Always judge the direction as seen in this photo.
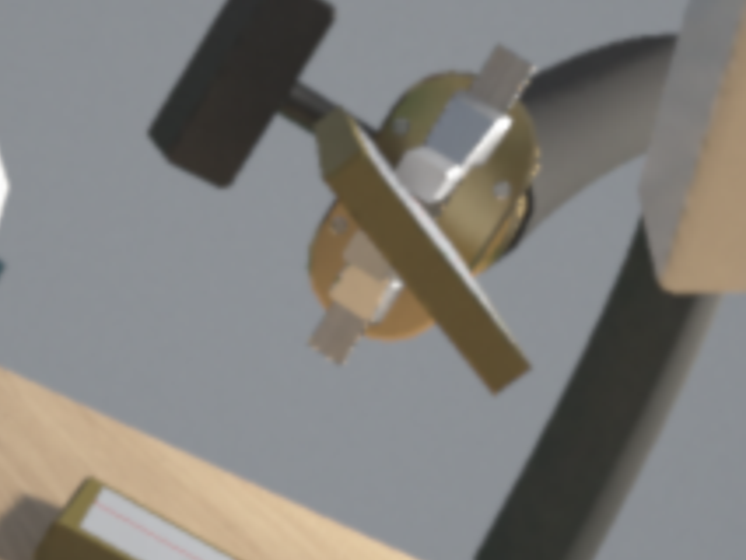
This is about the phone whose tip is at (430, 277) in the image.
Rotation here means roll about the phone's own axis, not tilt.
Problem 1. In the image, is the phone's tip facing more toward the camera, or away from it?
toward
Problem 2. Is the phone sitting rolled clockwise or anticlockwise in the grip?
clockwise
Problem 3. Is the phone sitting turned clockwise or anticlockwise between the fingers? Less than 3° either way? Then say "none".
clockwise
